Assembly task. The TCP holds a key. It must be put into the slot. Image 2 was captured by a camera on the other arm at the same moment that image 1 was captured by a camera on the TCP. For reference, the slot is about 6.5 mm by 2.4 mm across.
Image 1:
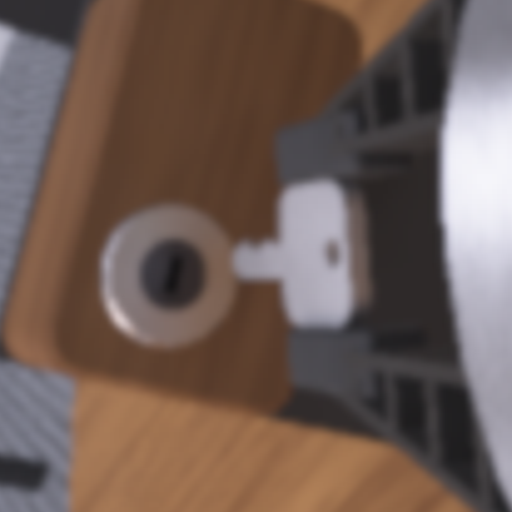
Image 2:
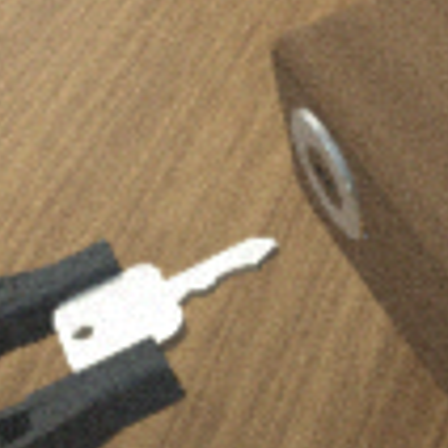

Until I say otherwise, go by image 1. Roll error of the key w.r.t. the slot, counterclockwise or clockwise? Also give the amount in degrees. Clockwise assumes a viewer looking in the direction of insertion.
Unclear from this view: somewhere between 6 degrees counterclockwise and 40 degrees counterclockwise. I'd look again from closer, or from another side.
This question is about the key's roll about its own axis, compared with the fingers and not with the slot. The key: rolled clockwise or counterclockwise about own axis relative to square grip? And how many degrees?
Unclear from this view: probably between 16 degrees clockwise and 17 degrees counterclockwise. I'd look again from closer, or from another side.
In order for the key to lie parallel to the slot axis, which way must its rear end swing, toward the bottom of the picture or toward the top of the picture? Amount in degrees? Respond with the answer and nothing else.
0 degrees
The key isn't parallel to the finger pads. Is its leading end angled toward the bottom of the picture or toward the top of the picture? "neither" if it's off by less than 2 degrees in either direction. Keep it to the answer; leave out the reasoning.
neither
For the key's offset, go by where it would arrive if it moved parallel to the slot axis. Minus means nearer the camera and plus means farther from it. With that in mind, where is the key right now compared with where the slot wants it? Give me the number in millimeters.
+6.6 mm
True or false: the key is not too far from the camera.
False
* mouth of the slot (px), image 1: [173, 274]
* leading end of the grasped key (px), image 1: [238, 259]
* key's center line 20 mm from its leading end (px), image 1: [294, 255]
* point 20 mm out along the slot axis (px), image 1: [220, 273]
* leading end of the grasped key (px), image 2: [275, 245]
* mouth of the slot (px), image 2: [324, 177]
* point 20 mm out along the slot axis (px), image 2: [214, 231]
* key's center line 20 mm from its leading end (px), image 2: [165, 300]
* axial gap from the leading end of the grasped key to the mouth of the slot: 11.9 mm
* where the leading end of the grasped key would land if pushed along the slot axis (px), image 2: [338, 212]
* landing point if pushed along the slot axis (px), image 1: [210, 261]
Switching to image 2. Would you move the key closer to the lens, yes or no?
Yes
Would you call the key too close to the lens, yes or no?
No
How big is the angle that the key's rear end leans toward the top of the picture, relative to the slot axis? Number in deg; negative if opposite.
0
